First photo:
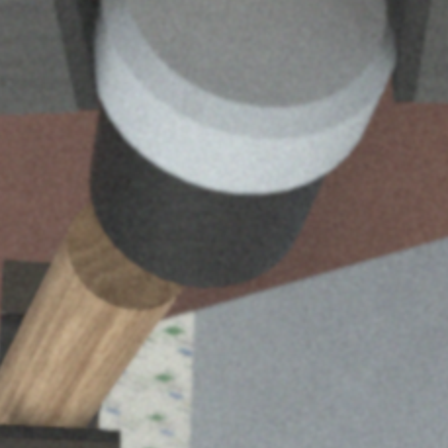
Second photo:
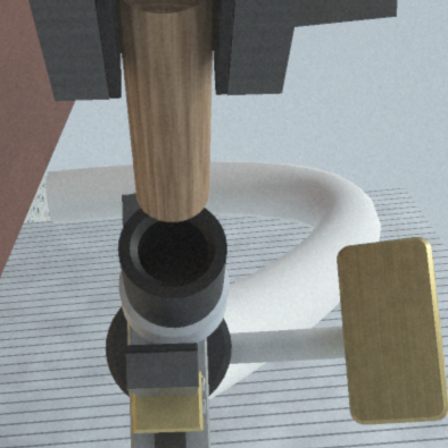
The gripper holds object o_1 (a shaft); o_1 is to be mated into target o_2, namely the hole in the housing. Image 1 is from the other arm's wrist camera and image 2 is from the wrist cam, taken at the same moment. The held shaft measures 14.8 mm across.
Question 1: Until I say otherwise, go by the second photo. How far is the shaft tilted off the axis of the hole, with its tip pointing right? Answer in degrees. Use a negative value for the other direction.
0
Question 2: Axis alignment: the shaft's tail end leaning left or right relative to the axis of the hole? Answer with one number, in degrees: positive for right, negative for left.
0
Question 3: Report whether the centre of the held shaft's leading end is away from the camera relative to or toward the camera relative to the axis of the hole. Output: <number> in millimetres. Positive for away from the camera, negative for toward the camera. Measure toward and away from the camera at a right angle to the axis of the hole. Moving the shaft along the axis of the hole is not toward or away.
+5.9
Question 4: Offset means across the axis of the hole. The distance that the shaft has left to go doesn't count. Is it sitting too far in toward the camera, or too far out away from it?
Too far out away from it
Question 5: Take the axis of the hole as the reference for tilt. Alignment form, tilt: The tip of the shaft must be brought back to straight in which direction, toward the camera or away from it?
The tip must be brought back 9° away from the camera.
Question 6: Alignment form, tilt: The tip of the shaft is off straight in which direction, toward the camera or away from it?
The tip is off straight by 9° toward the camera.
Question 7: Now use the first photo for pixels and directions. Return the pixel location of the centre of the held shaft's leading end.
(129, 252)
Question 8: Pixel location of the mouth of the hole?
(198, 189)
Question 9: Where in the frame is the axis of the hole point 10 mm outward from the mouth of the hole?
(185, 235)
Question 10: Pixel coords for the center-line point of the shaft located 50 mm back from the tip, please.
(37, 408)
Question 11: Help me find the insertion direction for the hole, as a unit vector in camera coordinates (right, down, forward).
[0.19, -0.33, -0.92]
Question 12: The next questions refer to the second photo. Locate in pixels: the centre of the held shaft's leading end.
(172, 191)
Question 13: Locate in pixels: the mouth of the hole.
(172, 247)
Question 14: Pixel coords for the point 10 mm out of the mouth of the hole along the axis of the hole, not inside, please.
(171, 227)
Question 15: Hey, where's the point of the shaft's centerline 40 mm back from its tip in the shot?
(166, 38)
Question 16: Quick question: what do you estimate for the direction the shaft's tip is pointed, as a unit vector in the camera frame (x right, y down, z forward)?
[0.02, 0.49, 0.87]
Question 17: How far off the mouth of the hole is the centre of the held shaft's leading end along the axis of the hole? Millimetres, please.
14.2 mm
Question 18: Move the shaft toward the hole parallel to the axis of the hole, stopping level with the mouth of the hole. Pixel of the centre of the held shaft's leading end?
(173, 222)
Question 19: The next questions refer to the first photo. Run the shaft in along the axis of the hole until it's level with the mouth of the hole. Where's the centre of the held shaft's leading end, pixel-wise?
(144, 188)
